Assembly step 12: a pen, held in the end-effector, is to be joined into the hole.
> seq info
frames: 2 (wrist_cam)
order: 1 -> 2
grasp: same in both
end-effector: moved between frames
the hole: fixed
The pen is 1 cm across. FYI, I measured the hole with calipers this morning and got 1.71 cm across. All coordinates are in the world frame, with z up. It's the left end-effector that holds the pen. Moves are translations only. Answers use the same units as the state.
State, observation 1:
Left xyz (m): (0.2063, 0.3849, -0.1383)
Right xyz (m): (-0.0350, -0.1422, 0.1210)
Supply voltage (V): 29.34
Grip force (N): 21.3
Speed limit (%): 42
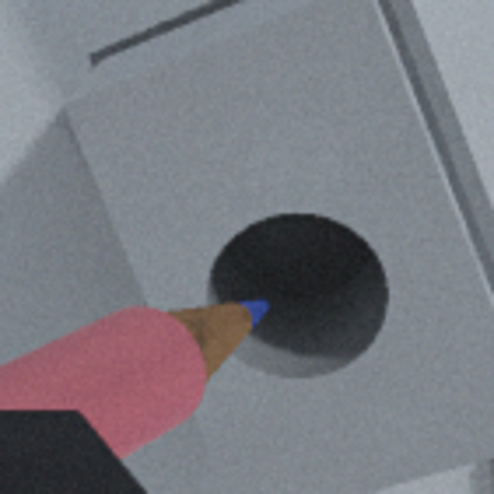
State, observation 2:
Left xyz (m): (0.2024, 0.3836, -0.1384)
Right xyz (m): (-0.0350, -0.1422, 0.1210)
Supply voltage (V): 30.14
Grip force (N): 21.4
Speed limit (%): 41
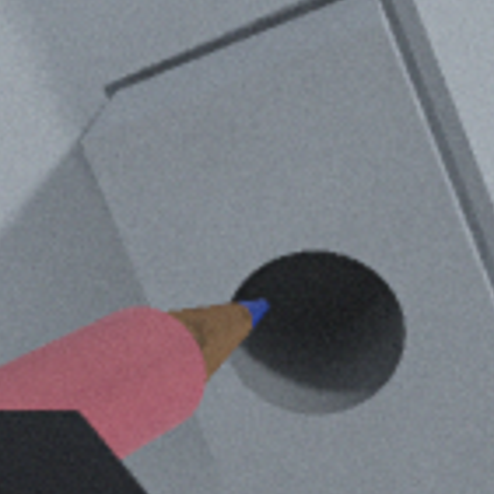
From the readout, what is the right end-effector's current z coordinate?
0.1210 m
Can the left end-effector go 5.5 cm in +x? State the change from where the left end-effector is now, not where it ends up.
(0.0550, 0.0000, 0.0000)
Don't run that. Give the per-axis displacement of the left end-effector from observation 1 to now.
(-0.0039, -0.0013, -0.0001)
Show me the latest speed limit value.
41%
